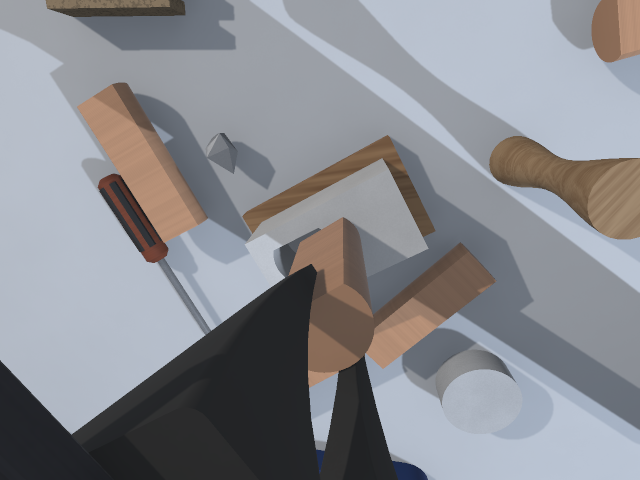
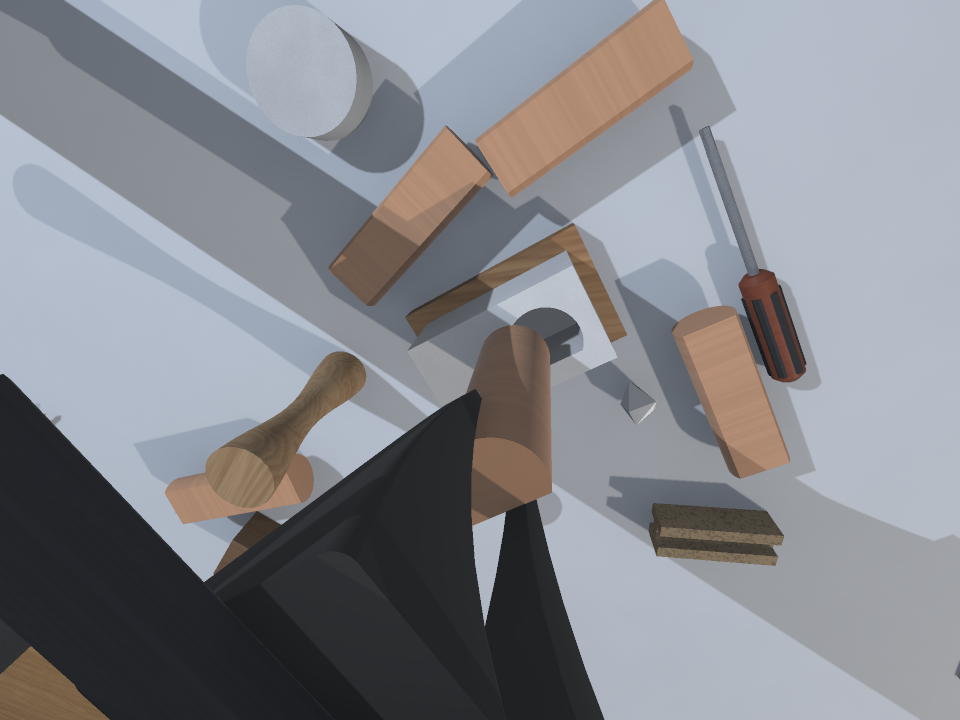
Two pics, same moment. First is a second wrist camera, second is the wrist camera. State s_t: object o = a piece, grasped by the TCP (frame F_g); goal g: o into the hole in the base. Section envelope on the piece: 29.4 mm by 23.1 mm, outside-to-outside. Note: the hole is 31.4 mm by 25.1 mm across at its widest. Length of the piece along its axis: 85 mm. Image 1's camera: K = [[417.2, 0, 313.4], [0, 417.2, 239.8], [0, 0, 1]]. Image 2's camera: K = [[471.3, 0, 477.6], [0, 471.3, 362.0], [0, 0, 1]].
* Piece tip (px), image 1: (330, 244)
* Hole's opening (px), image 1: (304, 255)
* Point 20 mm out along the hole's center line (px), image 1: (300, 270)
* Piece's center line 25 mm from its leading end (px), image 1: (328, 260)
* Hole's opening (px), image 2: (545, 344)
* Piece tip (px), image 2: (514, 358)
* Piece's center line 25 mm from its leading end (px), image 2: (510, 384)
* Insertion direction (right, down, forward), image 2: [0.11, -0.36, 0.93]
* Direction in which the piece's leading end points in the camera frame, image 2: [0.13, -0.40, 0.91]
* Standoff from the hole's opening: 1 mm
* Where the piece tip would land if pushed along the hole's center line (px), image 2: (514, 357)
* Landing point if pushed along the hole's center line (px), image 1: (330, 243)
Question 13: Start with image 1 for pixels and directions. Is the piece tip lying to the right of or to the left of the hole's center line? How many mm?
11 mm right
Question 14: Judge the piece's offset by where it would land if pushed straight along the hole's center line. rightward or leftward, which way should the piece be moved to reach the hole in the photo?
leftward
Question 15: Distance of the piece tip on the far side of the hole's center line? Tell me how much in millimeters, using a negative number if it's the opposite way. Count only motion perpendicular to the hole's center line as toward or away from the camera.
-9
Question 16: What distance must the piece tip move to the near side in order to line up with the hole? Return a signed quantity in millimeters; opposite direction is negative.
-9
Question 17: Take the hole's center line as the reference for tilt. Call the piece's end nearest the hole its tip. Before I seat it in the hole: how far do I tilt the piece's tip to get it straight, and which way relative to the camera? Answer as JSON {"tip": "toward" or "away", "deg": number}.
{"tip": "toward", "deg": 2}
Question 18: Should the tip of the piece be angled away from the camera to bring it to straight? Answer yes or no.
no
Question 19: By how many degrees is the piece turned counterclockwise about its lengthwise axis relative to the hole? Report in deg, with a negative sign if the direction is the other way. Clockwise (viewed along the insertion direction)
3
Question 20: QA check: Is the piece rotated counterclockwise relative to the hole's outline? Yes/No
Yes
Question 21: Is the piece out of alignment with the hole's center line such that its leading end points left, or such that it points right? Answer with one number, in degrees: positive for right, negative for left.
-1
